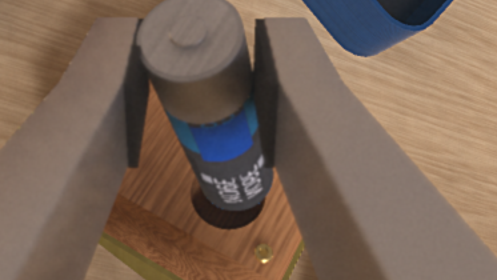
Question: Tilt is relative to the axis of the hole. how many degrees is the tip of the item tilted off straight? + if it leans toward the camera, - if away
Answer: -4°
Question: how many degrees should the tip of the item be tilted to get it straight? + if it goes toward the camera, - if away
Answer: +4°
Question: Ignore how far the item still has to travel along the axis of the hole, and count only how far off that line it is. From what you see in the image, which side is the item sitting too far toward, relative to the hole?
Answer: The right
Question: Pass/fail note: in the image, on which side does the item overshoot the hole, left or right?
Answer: Right
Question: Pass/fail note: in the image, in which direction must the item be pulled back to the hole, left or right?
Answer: Left
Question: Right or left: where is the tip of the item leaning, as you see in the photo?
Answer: right
